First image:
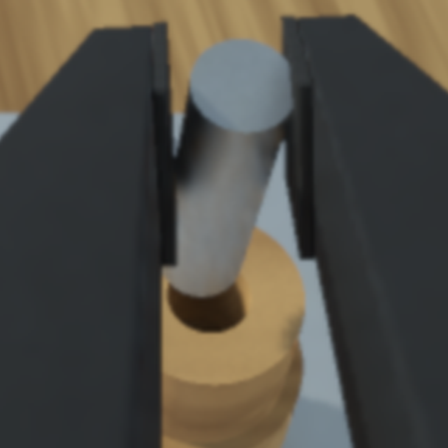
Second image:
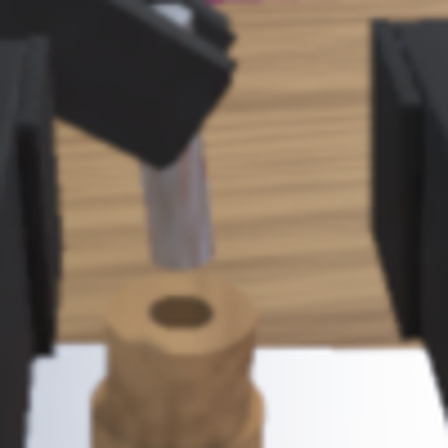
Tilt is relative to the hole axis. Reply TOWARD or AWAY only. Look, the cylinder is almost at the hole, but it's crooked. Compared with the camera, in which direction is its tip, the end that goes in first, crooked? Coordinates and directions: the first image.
AWAY
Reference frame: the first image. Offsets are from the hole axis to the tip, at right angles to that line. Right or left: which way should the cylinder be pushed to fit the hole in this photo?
It should be pushed to the right.
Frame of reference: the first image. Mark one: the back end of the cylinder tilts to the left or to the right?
right
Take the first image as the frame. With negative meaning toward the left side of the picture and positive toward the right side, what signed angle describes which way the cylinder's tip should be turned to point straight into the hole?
+2°
